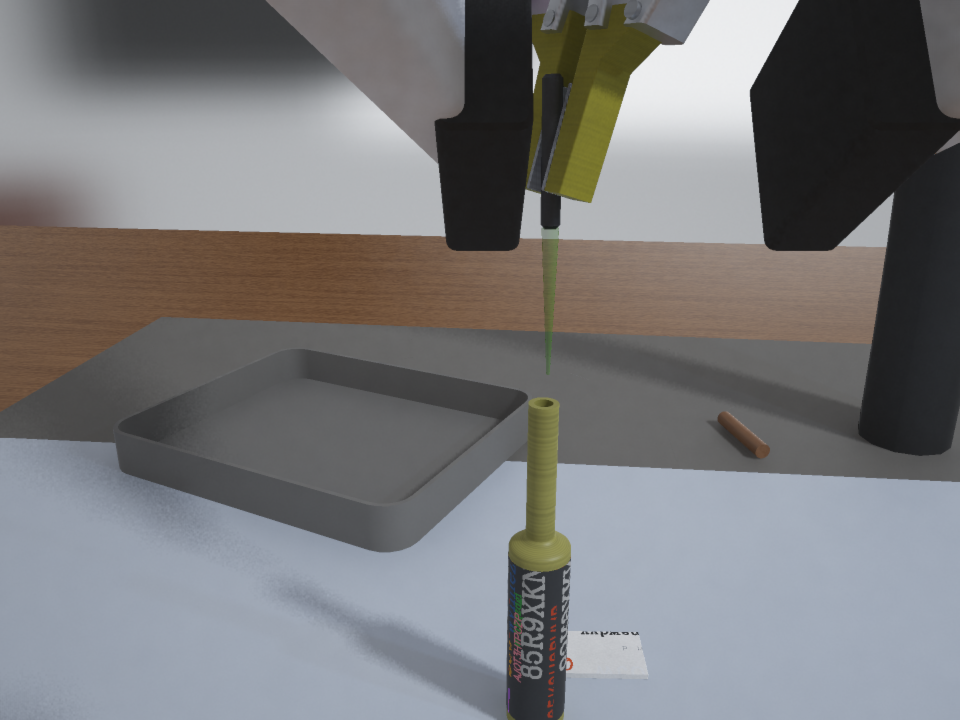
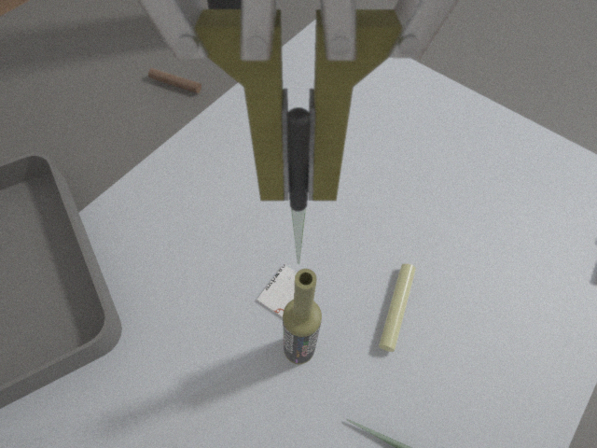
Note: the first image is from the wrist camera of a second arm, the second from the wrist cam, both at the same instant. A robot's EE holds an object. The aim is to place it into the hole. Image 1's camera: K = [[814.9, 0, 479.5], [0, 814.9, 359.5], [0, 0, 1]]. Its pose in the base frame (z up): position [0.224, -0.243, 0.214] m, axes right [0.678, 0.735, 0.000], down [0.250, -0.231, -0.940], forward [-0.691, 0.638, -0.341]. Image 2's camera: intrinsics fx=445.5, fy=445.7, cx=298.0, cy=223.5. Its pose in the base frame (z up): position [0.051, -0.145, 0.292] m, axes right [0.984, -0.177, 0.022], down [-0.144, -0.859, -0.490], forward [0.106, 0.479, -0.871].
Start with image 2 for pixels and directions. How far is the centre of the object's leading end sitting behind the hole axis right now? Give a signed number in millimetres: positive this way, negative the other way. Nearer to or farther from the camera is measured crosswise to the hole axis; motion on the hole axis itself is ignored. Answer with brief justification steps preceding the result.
Image 2: tip at [298, 263], hole at [305, 278]
Image 1: tip at [547, 374], hole at [543, 403]
Let g be the gap along the axis, d the offset away from image 2's camera, and s the offset to the right in image 2
s ≈ -3.5 mm
In image 2 it looks 6.0 mm out along the axis: 0.38 g + 0.92 d + 0.02 s = 6.0
In image 1 it looks 8.8 mm out along the axis: 0.92 g + 0.21 d - 0.33 s = 8.8
Solving: g = 7.5 mm, d = 3.5 mm
Answer: 3.5
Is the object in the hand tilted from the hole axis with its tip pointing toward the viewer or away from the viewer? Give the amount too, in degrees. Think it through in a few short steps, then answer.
Tip at [298, 263]
50 mm back along its center line: [298, 196]
If it were straight, that would be at [301, 196]
The difference has a component of 0.1 px toward the viewer
At about 2.71 px/mm, that's 0.1 / 2.71 = 0.0 mm
Its top leans asin(0.0 / 50) = 0° that way
Answer: 0°
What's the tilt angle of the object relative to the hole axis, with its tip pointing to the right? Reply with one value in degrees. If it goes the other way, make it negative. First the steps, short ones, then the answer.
Tip at [298, 263]
50 mm back along its center line: [298, 196]
If it were straight, that would be at [301, 196]
The difference has a component of 3.5 px to the left
At about 3.22 px/mm, that's 3.5 / 3.22 = 1.1 mm
Its top leans asin(1.1 / 50) = 1° that way, so its tip points to the right
Answer: 1
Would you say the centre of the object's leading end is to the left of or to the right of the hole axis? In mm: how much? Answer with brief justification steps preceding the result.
Tip at [298, 263], hole at [305, 278]
Gap along the axis ≈ 7.5 mm
Pushed straight in, it lands at [298, 270]
Its miss has a component of 8.2 px to the left
Scale that way ≈ 2.38 px/mm
Offset = 8.2 / 2.38 = 3.4 mm
Answer: Left, 3.4 mm
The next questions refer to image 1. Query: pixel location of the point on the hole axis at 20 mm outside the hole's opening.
[545, 340]
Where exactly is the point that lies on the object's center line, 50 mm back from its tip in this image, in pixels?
[550, 209]
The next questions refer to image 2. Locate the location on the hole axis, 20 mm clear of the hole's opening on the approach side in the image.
[307, 258]
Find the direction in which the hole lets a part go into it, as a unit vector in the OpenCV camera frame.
[-0.02, 0.49, 0.87]
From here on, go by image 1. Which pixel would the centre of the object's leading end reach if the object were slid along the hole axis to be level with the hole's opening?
[547, 397]
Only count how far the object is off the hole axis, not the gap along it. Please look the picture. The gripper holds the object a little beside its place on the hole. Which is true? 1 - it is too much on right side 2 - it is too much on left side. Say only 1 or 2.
1
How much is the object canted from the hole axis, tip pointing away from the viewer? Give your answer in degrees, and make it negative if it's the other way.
-1
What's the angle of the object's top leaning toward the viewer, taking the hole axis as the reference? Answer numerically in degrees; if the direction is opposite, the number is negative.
-1
